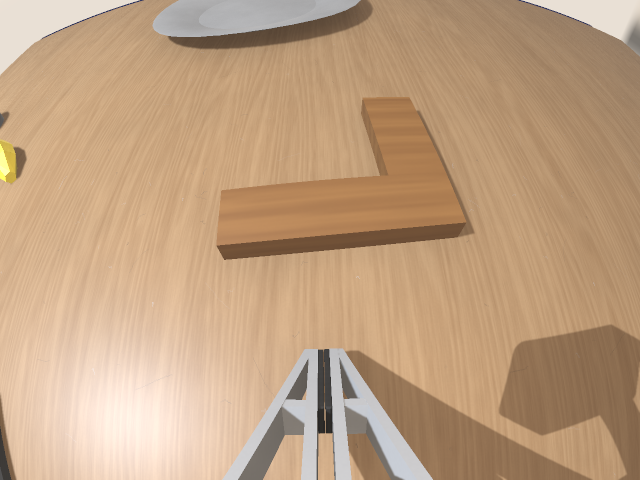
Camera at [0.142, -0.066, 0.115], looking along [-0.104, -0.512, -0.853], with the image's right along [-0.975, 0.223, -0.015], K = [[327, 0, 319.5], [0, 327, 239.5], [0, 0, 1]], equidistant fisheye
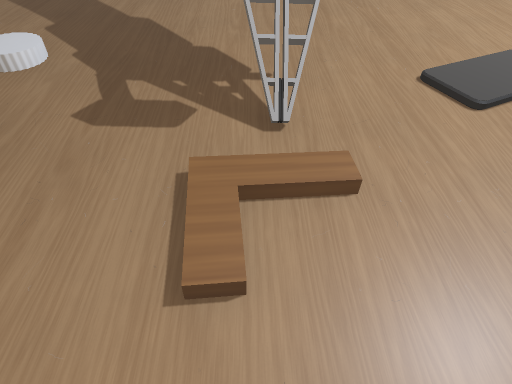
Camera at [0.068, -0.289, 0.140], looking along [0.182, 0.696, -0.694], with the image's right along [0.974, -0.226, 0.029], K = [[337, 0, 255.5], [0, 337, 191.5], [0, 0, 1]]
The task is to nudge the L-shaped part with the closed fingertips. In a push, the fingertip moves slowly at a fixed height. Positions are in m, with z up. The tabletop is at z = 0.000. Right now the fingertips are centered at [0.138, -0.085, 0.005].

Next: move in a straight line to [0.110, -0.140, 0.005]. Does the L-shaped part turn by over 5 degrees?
No.

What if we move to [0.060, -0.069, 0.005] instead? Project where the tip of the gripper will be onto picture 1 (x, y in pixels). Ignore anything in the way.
[531, 338]
